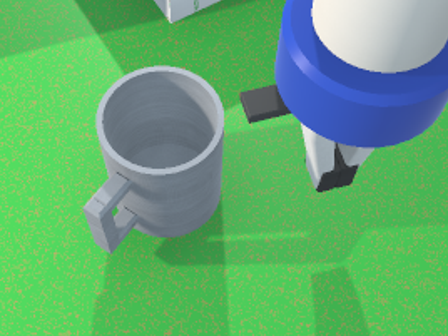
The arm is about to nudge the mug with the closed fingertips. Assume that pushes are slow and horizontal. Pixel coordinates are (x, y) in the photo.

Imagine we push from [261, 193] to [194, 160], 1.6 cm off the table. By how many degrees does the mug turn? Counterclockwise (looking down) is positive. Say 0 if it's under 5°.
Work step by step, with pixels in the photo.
In the photo, it goes mostly left.
The center of mass is at [158, 168]. Projected to the push's height, it's at [160, 184].
The push's line passes above the center of mass.
Pushing left, above the center of mass, turns it counterclockwise.
Answer: 38
